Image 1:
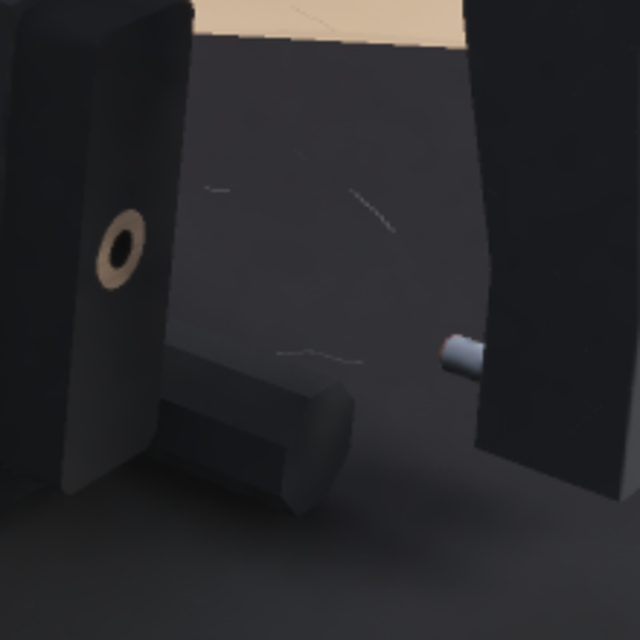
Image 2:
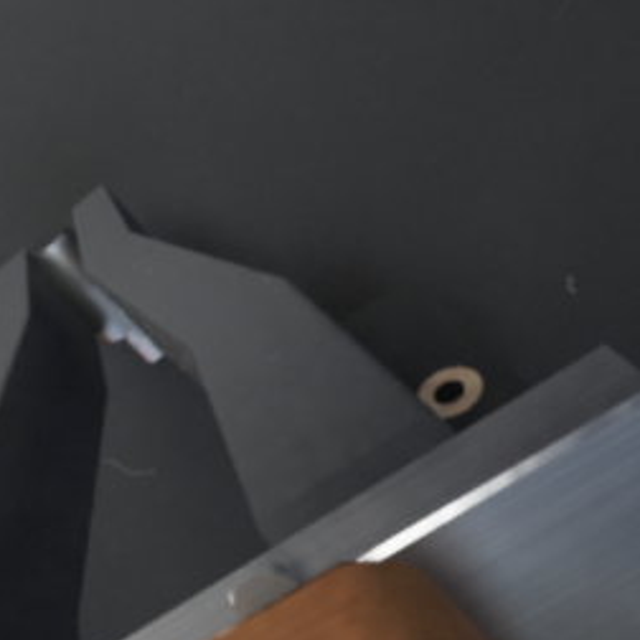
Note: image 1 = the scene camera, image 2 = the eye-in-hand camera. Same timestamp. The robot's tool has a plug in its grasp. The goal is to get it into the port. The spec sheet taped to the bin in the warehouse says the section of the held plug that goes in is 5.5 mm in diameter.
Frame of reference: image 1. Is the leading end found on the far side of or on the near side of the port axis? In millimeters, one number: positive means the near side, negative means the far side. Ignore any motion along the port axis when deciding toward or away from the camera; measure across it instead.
-43
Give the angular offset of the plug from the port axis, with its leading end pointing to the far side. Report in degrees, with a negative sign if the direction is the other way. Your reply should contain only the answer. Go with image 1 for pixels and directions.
0
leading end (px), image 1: (445, 350)
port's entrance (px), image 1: (121, 249)
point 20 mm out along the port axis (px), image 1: (244, 293)
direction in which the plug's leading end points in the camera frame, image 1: [-0.73, -0.24, 0.63]
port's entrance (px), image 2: (448, 392)
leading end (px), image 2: (158, 354)
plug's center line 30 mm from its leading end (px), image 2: (63, 255)
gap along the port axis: 32 mm
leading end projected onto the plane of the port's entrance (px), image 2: (247, 446)
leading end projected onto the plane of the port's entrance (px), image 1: (257, 283)
